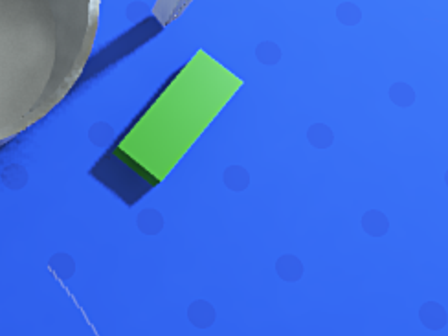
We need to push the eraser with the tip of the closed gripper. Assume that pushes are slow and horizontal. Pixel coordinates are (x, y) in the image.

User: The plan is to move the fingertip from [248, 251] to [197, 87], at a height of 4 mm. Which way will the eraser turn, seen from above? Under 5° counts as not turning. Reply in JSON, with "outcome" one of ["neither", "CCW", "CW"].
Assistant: {"outcome": "CCW"}
